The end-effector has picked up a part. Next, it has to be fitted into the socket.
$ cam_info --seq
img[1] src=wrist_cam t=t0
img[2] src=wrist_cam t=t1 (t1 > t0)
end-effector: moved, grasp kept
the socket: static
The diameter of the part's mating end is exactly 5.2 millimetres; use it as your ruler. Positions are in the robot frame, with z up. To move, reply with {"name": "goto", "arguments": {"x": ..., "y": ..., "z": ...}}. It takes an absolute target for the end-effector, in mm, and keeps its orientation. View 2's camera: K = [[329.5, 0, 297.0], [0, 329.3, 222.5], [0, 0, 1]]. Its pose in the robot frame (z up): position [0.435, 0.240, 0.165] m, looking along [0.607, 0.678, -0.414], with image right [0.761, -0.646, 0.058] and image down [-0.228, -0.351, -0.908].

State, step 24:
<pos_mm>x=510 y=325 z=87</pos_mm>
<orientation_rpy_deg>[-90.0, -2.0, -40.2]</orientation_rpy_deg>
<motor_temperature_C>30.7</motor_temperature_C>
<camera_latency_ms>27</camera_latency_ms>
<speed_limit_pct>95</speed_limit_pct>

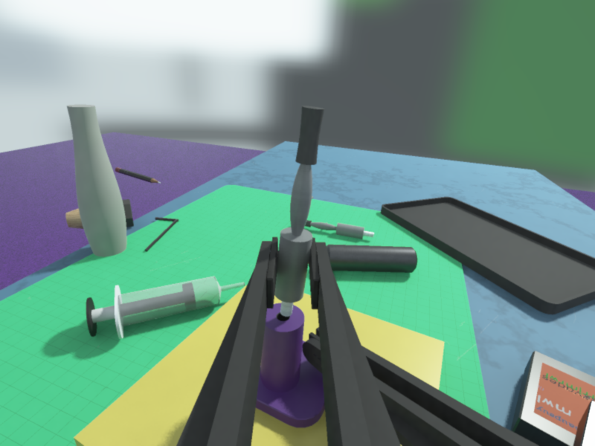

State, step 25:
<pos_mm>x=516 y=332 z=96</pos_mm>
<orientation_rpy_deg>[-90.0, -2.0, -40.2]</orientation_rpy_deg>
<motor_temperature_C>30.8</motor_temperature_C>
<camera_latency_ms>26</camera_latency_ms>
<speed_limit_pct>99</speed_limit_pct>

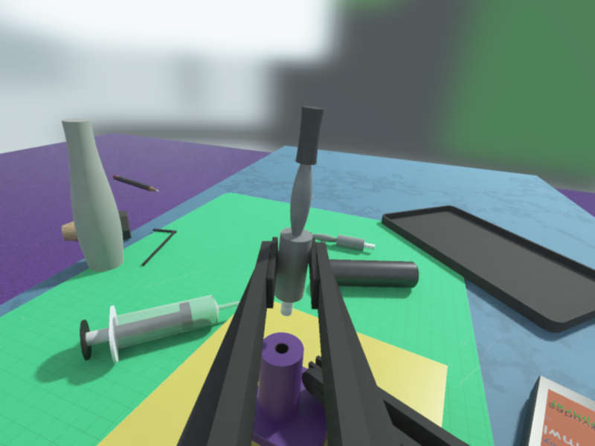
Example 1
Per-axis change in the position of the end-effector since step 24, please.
x=6 y=7 z=9

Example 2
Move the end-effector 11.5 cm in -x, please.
{"name": "goto", "arguments": {"x": 401, "y": 332, "z": 96}}
